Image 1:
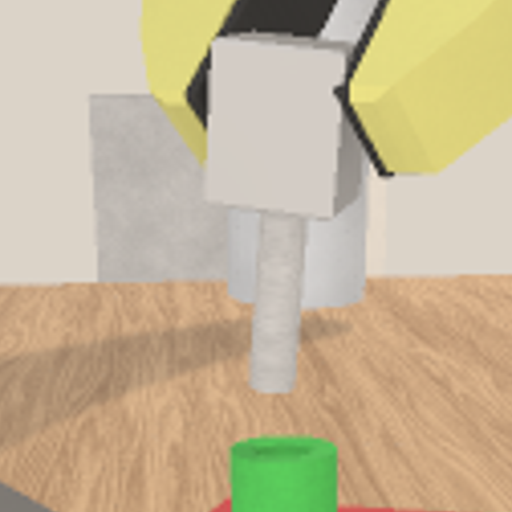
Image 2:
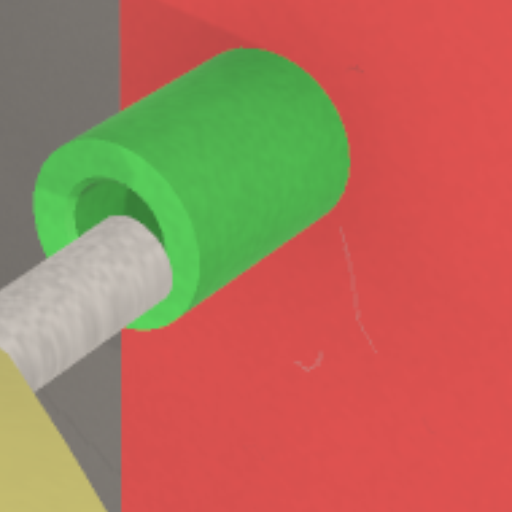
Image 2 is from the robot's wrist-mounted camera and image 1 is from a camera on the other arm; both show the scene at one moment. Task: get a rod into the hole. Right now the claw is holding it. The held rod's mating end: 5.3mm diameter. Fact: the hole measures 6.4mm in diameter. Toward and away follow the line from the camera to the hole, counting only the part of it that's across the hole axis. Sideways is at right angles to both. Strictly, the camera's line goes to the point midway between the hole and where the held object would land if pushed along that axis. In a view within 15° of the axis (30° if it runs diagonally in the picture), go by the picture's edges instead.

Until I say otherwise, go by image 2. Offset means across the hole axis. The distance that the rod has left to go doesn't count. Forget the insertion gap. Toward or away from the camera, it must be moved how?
Away from the camera
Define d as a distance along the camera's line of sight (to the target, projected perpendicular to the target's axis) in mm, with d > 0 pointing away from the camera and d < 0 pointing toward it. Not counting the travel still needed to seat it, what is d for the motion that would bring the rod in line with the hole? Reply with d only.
6.0
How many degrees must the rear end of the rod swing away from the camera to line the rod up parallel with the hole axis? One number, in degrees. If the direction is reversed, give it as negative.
-8
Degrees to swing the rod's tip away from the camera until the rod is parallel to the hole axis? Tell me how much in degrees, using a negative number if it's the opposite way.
8
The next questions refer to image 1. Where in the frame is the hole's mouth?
(283, 448)
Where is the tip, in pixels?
(271, 385)
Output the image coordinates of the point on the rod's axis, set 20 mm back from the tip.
(284, 209)
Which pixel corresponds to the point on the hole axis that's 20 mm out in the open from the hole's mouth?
(280, 265)
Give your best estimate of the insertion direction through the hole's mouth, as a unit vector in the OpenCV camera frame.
[0.00, 0.96, 0.28]
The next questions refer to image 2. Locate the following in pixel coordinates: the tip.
(135, 258)
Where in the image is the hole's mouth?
(114, 234)
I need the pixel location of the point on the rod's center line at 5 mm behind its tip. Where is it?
(74, 301)
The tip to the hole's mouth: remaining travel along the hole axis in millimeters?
5.7 mm
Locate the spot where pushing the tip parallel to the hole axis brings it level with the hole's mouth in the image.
(194, 219)
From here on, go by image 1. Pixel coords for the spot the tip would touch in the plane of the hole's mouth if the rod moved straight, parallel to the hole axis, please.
(272, 435)
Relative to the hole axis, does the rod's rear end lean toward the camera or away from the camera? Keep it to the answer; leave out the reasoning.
toward
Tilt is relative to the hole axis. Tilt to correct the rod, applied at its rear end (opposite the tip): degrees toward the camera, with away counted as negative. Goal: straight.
-7°
